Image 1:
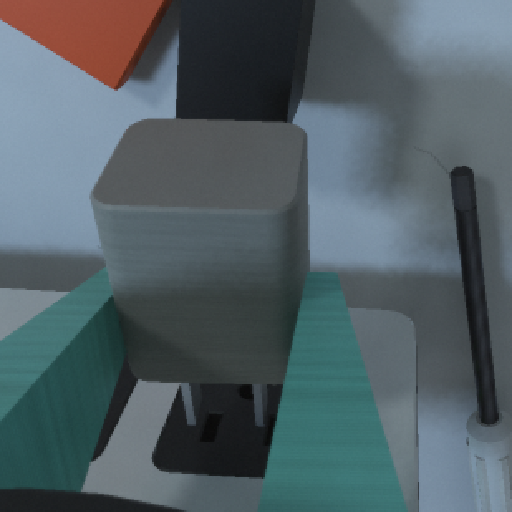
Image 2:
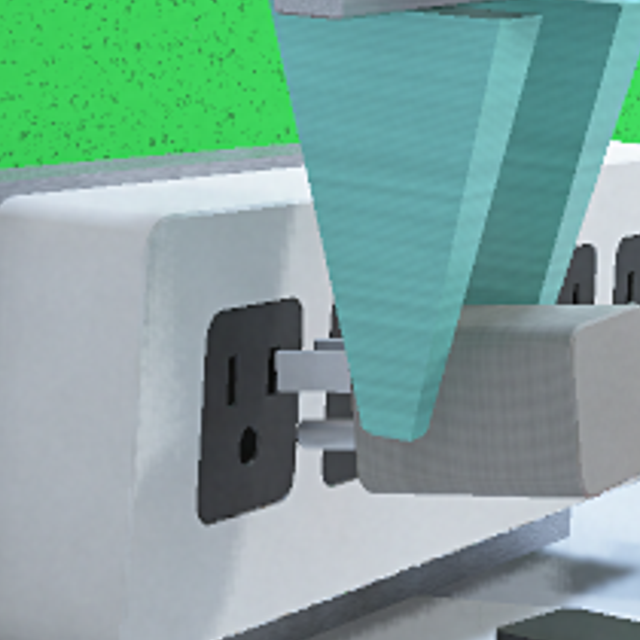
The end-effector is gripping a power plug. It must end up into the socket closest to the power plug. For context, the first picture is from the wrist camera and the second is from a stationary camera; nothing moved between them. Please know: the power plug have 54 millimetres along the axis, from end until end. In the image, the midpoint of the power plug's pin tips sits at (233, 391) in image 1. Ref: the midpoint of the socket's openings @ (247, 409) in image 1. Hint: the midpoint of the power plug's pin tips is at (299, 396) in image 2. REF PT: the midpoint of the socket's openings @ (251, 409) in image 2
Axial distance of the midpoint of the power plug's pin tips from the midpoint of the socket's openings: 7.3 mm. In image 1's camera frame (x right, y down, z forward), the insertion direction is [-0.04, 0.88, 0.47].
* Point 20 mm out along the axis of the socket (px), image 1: (242, 331)
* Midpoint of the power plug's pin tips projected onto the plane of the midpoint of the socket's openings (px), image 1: (235, 418)
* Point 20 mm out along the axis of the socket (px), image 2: (363, 426)
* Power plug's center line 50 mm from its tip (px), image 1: (208, 181)
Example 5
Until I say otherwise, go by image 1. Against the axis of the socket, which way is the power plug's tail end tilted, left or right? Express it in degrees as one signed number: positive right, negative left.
-1
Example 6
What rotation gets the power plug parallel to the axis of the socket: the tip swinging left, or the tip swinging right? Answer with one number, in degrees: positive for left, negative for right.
+1
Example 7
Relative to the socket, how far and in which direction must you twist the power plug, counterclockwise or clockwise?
Twist it 3° clockwise.
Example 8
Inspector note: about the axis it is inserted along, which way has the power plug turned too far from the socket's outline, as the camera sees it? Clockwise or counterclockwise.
counterclockwise
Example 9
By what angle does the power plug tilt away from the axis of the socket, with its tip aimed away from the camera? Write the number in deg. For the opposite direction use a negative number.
+7
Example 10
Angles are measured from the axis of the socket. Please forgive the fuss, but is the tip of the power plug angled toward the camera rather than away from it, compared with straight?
No
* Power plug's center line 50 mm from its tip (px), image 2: (591, 399)
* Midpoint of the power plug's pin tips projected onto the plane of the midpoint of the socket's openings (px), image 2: (259, 390)
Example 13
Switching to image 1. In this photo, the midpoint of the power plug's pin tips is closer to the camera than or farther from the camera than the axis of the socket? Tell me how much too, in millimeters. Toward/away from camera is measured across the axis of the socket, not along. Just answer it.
Closer, 2.1 mm
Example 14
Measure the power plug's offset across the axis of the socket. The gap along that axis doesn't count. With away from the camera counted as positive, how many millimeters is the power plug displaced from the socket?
-2.1 mm
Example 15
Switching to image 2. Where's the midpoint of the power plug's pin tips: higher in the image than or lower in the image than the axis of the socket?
Higher
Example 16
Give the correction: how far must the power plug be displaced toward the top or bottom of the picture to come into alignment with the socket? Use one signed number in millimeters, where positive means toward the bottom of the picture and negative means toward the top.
+3.1 mm
